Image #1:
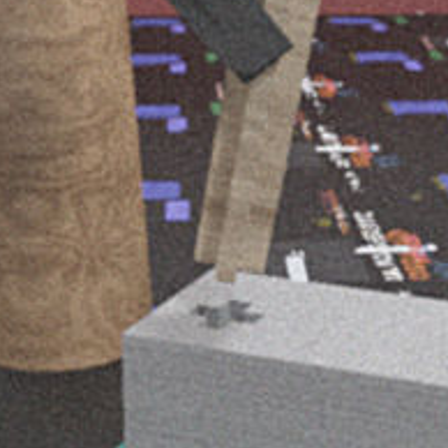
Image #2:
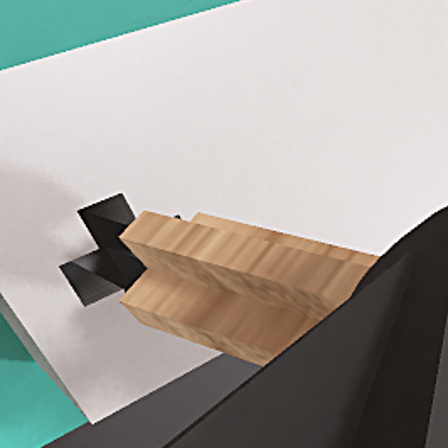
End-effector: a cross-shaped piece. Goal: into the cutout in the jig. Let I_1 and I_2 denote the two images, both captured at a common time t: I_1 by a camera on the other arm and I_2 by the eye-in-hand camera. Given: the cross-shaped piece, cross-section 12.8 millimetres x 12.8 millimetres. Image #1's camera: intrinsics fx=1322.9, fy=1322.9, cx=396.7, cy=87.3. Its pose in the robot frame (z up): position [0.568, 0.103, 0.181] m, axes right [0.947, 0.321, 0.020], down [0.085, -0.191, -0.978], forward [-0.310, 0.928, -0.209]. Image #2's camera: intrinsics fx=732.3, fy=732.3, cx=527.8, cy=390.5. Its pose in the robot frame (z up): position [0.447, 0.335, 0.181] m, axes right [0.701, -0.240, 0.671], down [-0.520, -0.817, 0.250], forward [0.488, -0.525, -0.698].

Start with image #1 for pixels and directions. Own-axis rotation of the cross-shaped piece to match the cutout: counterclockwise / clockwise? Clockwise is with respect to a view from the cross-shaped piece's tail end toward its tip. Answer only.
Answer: Clockwise
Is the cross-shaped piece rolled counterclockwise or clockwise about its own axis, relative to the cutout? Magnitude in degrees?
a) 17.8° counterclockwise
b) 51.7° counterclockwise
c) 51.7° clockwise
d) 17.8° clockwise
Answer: a
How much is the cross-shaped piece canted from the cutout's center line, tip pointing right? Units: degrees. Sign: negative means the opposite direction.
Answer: -8.9
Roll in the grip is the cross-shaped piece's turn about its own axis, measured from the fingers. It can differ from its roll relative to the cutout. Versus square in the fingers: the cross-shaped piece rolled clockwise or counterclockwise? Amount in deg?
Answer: 7.1° counterclockwise
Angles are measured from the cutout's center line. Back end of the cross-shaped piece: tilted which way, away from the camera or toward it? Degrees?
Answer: Toward the camera, 18.7°
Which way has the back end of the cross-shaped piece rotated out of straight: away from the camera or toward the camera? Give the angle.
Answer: Toward the camera, 18.7°
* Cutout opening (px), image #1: [225, 314]
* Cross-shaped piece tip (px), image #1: [229, 264]
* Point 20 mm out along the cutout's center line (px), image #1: [224, 212]
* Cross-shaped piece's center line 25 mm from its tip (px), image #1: [250, 153]
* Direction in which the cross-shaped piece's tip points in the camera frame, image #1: [-0.21, 0.85, 0.48]
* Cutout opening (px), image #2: [133, 259]
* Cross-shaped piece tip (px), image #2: [164, 265]
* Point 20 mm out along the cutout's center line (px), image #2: [193, 285]
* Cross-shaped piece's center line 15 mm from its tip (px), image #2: [267, 295]
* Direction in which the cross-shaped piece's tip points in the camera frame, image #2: [-0.88, -0.27, 0.40]
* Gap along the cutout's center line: 10 mm
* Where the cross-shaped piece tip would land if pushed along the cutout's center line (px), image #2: [137, 254]
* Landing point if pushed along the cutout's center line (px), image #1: [229, 314]
